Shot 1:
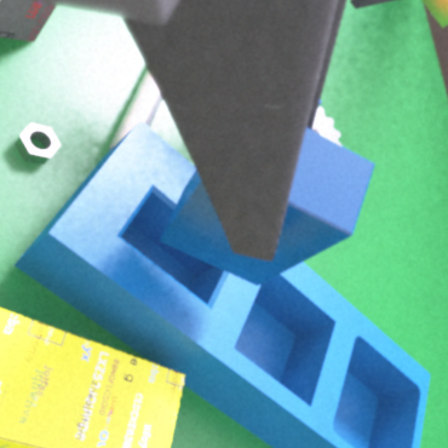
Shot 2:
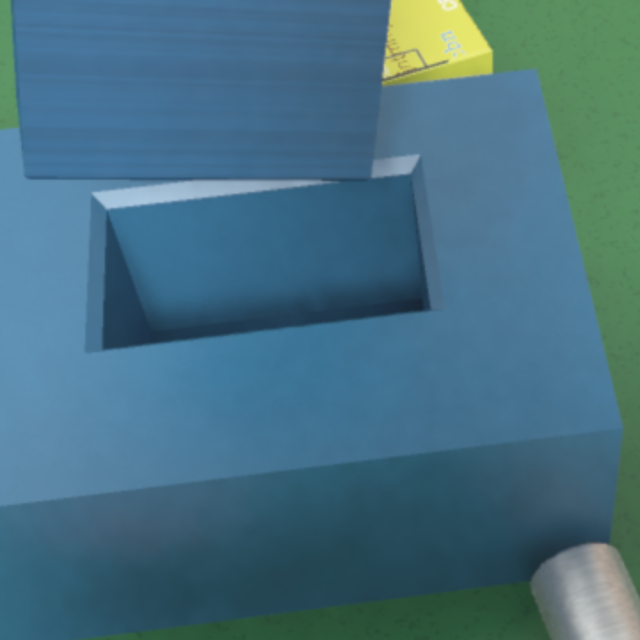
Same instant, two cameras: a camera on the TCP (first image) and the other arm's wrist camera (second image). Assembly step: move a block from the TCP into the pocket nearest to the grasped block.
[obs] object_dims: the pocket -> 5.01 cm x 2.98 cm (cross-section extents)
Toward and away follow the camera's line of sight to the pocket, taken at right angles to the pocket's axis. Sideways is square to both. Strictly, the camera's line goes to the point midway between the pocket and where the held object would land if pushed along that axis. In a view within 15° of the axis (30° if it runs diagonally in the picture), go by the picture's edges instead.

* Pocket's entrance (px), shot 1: (181, 246)
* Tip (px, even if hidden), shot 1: (220, 237)
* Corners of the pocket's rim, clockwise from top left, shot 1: (154, 189), (233, 256), (209, 303), (122, 235)
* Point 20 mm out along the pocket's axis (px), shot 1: (206, 231)
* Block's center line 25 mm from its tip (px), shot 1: (236, 222)
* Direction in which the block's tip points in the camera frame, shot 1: [-0.36, 0.27, 0.89]
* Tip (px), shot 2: (191, 141)
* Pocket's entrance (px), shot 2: (261, 248)
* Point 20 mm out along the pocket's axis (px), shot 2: (238, 151)
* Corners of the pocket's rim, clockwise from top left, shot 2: (103, 199), (409, 164), (430, 301), (98, 341)
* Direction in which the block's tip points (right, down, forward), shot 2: [-0.15, 0.78, 0.60]
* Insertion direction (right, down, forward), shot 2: [0.04, 0.55, 0.83]
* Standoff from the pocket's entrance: 2.28 cm
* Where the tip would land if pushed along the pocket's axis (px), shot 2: (222, 253)
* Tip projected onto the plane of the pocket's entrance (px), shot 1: (191, 254)
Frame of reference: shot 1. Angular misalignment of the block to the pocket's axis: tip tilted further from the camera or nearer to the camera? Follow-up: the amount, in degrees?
21 degrees further
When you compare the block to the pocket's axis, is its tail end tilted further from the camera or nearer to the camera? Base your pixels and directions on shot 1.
Nearer
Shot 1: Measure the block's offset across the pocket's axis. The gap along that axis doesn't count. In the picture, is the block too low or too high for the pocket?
It's too low in the picture.
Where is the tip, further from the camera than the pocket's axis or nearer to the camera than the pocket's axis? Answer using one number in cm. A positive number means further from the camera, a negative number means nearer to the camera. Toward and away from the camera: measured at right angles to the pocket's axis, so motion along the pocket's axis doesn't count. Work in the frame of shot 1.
+0.24
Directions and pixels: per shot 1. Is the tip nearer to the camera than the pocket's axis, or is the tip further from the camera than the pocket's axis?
Further
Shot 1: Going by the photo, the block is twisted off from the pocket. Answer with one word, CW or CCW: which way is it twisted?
CCW
